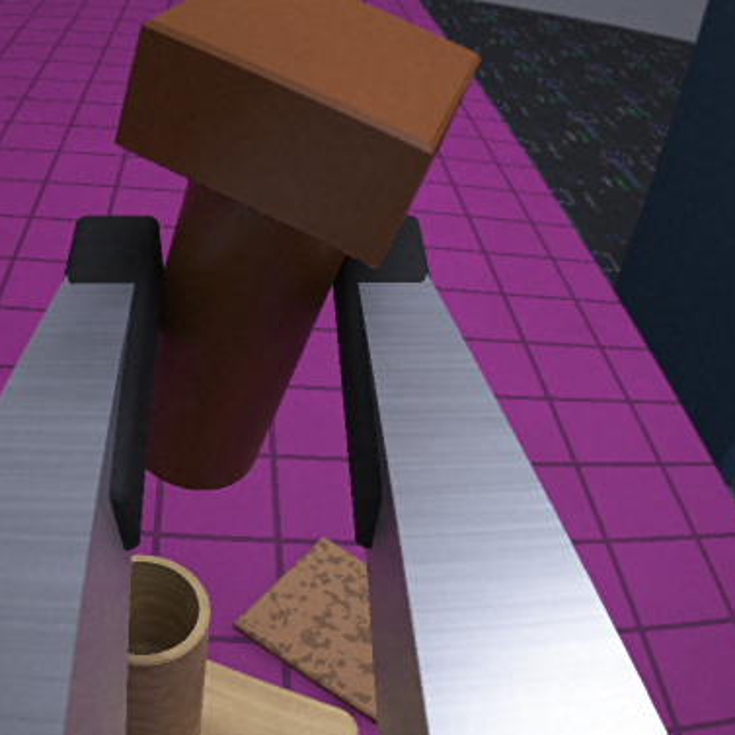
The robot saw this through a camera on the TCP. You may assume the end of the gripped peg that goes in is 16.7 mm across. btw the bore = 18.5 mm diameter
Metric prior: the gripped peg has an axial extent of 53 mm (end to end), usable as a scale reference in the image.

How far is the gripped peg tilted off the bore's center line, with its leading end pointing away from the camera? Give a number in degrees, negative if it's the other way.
7
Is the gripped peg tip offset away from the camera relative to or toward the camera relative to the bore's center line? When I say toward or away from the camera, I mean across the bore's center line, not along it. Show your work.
Leading end at (192, 434), bore at (141, 606)
Gap along the axis ≈ 42.5 mm
Pushed straight in, it lands at (182, 628)
Its miss has a component of 20.3 px toward the camera
Scale that way ≈ 5.12 px/mm
Offset = 20.3 / 5.12 = 4.0 mm
Answer: Toward
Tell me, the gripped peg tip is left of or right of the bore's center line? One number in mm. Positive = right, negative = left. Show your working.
Leading end at (192, 434), bore at (141, 606)
Gap along the axis ≈ 42.5 mm
Pushed straight in, it lands at (182, 628)
Its miss has a component of 40.6 px right
Scale that way ≈ 6.31 px/mm
Offset = 40.6 / 6.31 = 6.4 mm
Answer: 6.4
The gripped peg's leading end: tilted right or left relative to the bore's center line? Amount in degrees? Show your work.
Leading end at (192, 434)
50 mm back along its center line: (320, 70)
If it were straight, that would be at (225, 30)
The difference has a component of 92.6 px right
At about 11.19 px/mm, that's 92.6 / 11.19 = 8.3 mm
Its back end leans asin(8.3 / 50) = 10° that way, so its leading end points left
Answer: Left, 10 deg
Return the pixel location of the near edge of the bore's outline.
(140, 654)
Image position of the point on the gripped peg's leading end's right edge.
(257, 444)
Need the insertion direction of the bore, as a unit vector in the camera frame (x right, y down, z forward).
[-0.13, 0.82, 0.55]
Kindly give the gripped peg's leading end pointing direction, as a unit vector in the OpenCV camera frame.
[-0.31, 0.73, 0.61]
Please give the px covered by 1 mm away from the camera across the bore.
5.0
